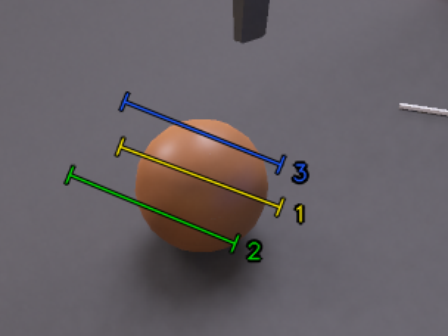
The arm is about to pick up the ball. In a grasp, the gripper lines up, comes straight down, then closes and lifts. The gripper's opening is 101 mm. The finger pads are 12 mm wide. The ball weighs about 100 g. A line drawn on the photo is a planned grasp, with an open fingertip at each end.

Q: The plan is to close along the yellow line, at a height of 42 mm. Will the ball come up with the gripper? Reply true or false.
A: true
